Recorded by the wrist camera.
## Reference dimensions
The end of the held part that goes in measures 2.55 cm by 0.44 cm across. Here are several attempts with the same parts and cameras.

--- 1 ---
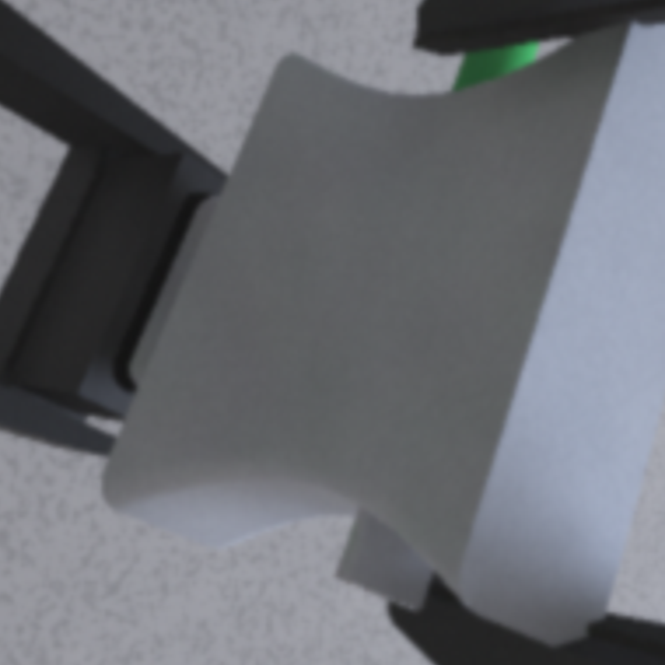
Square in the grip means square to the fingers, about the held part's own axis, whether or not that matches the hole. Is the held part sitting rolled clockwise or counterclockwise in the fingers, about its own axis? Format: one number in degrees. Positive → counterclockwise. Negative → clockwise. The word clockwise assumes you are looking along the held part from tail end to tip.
-23

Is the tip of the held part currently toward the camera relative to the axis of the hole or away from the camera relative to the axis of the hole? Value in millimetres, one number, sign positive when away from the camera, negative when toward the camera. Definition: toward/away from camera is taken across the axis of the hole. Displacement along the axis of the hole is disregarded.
0.0

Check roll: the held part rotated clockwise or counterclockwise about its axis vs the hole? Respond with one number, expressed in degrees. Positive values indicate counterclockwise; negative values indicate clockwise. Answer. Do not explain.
0
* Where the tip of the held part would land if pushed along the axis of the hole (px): [168, 290]

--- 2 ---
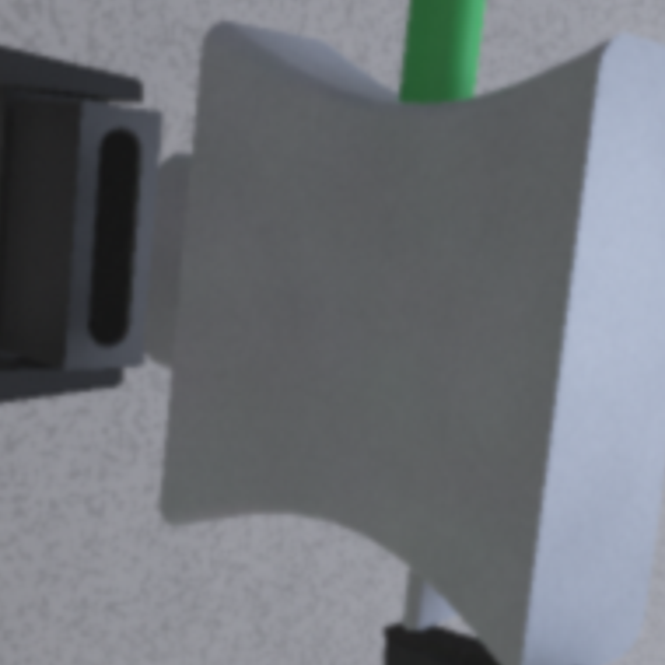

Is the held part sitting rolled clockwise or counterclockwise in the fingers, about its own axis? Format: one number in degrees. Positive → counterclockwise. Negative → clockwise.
4

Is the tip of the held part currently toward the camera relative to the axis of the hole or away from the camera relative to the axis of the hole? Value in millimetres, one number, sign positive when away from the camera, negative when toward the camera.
2.3

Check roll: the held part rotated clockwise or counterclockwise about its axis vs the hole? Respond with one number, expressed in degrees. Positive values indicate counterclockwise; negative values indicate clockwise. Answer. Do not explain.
1
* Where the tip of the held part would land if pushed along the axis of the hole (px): [129, 251]

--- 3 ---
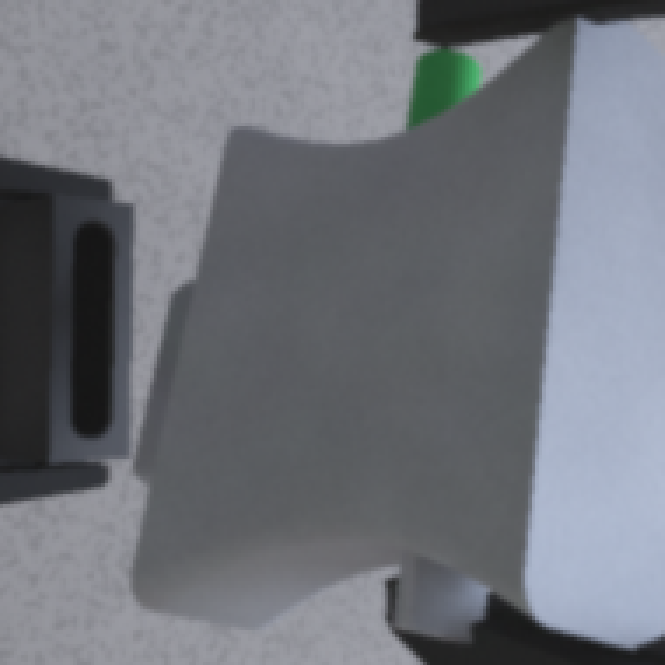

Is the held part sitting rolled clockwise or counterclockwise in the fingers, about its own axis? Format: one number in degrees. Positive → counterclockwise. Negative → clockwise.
-18

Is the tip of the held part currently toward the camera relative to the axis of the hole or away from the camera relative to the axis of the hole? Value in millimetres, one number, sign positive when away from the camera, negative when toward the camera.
3.8

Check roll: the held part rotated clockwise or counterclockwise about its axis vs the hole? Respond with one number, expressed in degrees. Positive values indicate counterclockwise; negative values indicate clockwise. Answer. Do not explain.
-18
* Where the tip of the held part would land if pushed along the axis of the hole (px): [120, 382]

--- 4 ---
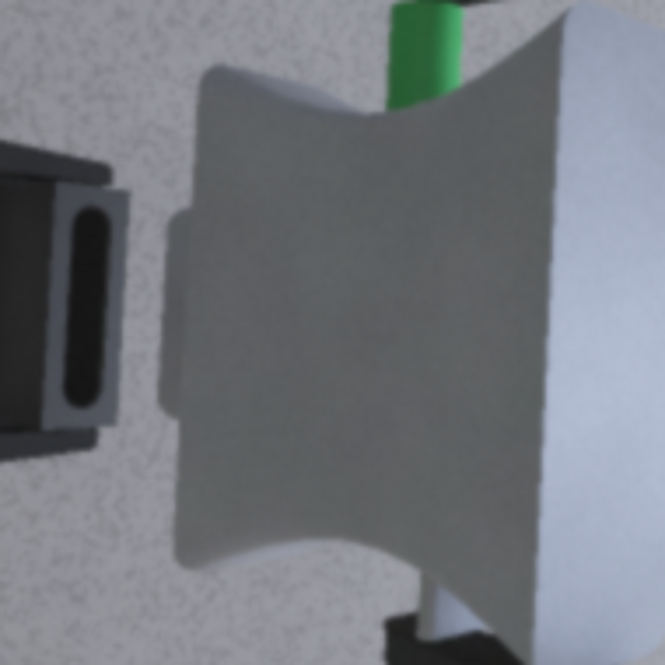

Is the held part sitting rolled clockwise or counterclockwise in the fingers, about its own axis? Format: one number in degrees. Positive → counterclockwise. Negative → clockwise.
0

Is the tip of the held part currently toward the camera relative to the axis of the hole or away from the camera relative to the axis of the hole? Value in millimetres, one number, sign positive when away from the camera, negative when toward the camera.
0.0

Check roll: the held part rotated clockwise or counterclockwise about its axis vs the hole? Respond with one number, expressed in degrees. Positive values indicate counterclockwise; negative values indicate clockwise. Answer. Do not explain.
0
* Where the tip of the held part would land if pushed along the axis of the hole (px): [87, 306]

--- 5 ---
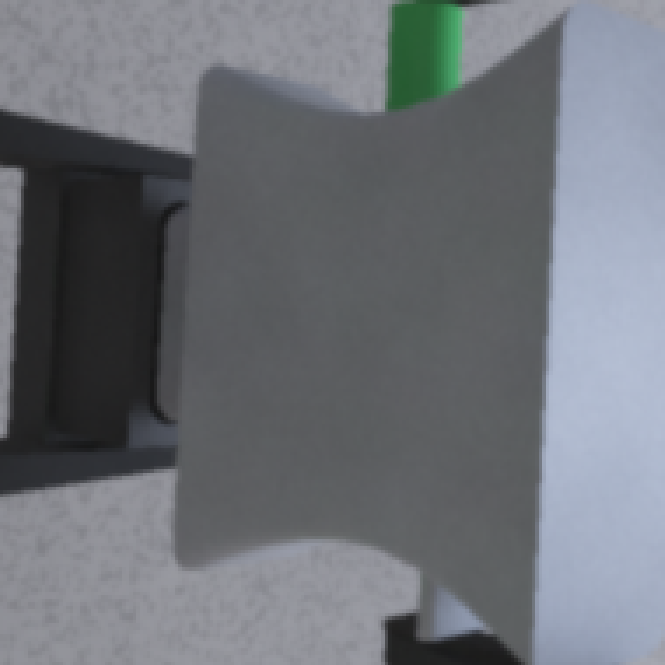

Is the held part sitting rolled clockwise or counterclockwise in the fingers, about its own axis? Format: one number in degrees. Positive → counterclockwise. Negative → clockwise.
0

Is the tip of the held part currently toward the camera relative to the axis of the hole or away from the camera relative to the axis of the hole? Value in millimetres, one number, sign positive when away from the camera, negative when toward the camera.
0.0

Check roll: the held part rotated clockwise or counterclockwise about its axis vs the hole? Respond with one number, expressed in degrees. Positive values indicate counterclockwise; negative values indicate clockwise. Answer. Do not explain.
0
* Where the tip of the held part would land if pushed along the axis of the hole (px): [176, 312]

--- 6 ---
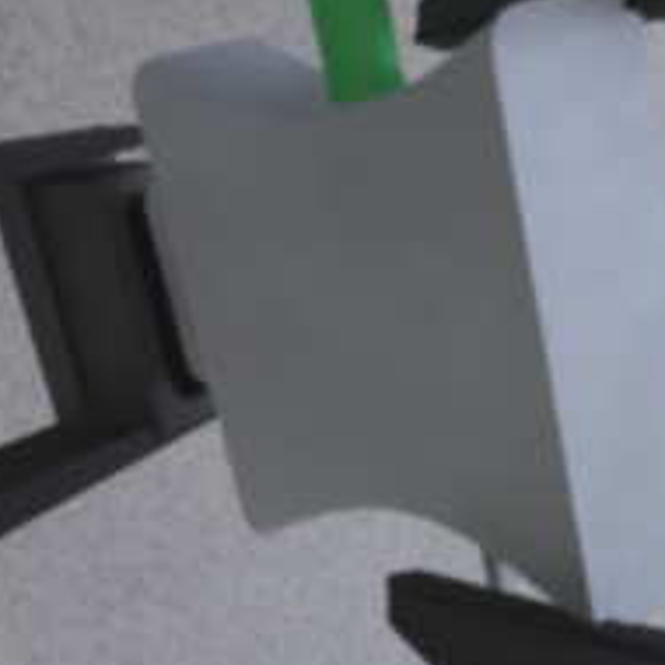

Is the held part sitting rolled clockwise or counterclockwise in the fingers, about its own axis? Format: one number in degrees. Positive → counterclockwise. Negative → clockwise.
22

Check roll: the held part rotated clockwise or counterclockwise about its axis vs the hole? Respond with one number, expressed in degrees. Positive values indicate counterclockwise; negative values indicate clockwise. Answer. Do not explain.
1
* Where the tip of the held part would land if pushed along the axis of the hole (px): [170, 281]

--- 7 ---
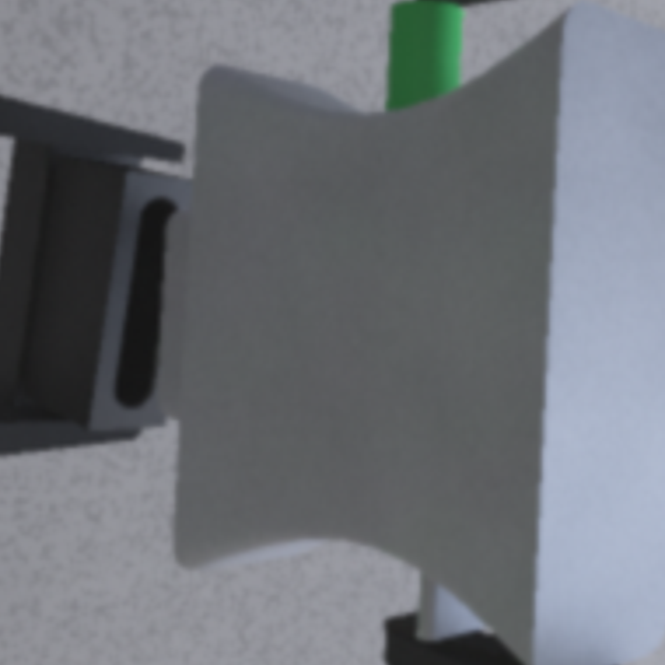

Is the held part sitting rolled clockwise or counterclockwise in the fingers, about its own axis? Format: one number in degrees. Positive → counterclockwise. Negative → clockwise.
0

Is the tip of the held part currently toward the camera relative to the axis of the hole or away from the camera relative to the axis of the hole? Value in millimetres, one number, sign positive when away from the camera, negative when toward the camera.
-0.2

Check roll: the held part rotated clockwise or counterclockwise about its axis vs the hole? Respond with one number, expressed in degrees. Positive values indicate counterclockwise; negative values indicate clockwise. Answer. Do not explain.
0
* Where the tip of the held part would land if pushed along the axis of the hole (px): [146, 301]

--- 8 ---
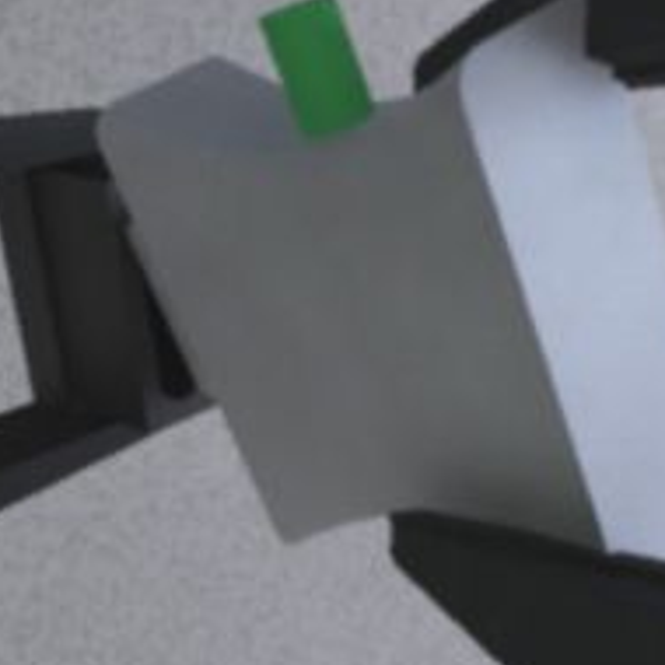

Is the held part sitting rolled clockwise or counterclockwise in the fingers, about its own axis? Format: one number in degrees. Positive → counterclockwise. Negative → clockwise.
31

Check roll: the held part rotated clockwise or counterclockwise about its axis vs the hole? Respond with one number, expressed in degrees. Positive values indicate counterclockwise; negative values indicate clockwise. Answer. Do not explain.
12
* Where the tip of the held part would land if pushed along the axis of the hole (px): [167, 301]
